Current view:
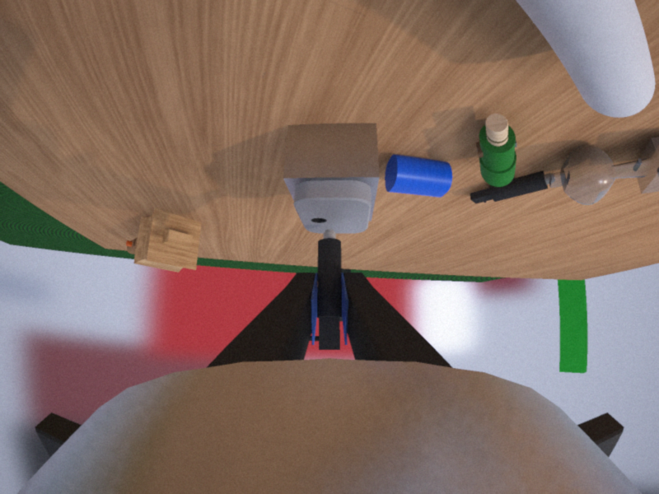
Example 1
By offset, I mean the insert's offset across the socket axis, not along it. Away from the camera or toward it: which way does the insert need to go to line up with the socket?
toward
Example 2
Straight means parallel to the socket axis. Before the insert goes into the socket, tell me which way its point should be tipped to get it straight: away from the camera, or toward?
Toward
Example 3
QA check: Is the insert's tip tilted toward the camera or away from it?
The tip is tilted 6° away from the camera.
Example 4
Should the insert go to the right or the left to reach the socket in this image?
The left
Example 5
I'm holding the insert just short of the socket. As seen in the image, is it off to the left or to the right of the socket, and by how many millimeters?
To the right, 5.4 mm
